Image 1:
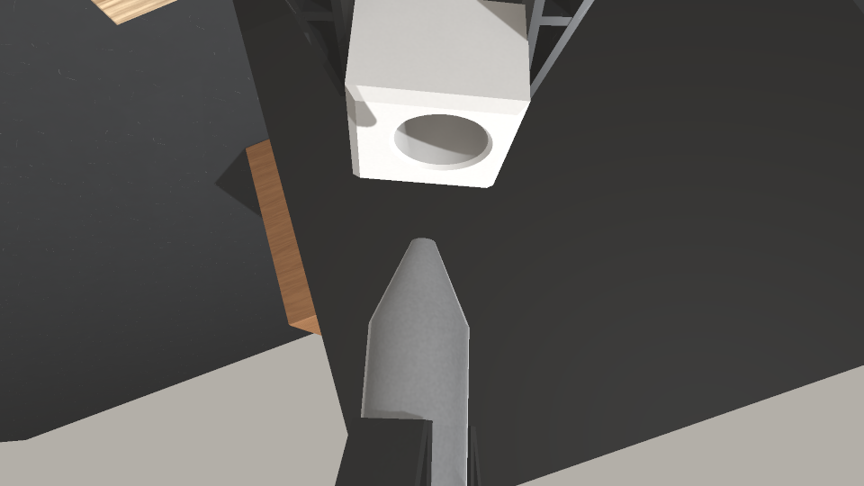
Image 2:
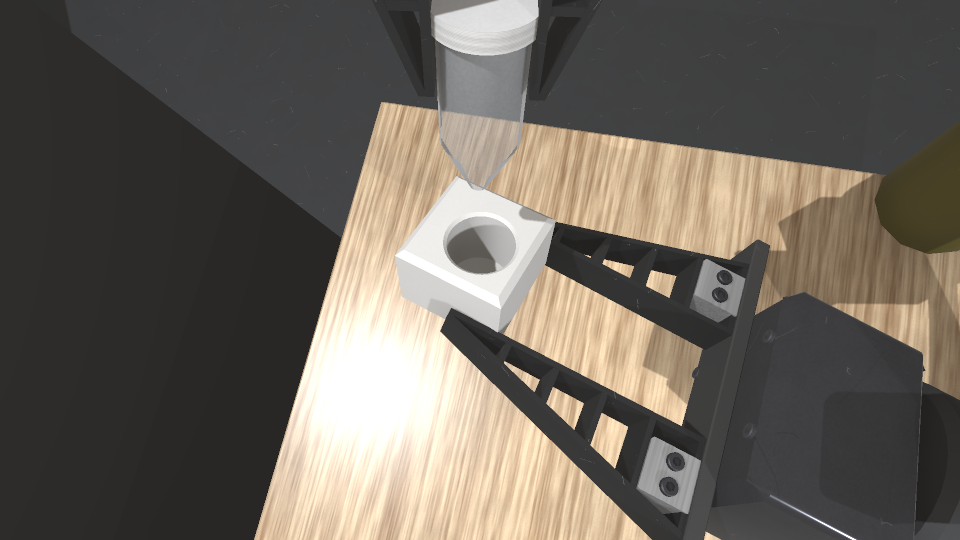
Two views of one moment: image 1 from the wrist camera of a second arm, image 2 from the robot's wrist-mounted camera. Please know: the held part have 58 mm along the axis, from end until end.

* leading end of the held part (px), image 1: x=423, y=242
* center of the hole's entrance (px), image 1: x=440, y=144
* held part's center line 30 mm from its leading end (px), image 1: x=416, y=380
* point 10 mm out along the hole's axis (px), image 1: x=439, y=182
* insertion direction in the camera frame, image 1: [0.04, -0.93, 0.36]
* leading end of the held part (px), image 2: x=478, y=183
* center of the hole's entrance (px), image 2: x=481, y=242
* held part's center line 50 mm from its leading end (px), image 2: x=484, y=27
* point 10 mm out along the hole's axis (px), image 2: x=482, y=223
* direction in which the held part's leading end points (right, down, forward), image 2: [-0.02, 0.53, 0.85]
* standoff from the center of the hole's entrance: 0.0234 m
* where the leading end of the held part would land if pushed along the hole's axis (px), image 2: x=476, y=231
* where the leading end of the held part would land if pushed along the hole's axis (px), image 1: x=427, y=151
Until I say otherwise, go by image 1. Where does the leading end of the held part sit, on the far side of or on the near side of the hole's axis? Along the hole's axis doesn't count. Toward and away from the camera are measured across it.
far side
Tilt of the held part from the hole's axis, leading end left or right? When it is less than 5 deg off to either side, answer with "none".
none
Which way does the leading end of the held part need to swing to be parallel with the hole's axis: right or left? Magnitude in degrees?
0 deg
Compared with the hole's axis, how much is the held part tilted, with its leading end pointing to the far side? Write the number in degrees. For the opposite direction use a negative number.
0
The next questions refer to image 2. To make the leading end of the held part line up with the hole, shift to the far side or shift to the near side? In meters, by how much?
near side, 0.0040 m
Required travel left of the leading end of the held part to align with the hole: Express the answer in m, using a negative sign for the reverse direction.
-0.0017
